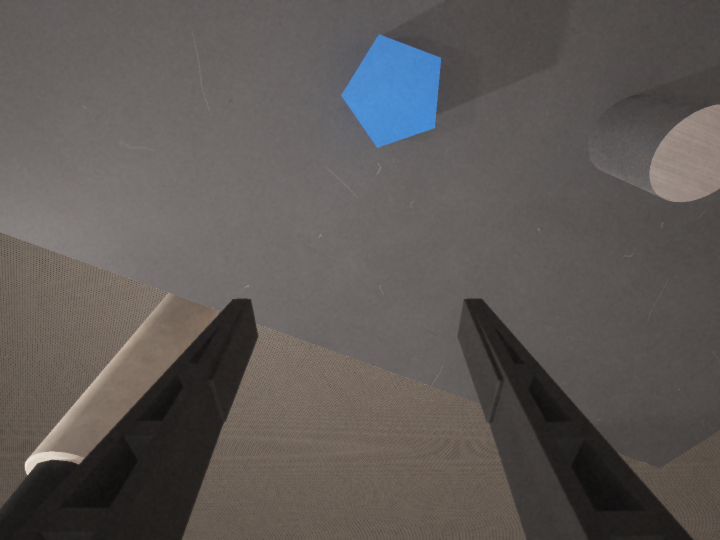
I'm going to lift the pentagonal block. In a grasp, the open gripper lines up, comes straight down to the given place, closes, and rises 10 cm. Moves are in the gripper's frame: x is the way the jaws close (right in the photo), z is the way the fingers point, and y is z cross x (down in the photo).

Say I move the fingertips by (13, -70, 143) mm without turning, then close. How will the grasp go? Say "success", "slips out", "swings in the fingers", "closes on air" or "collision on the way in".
success
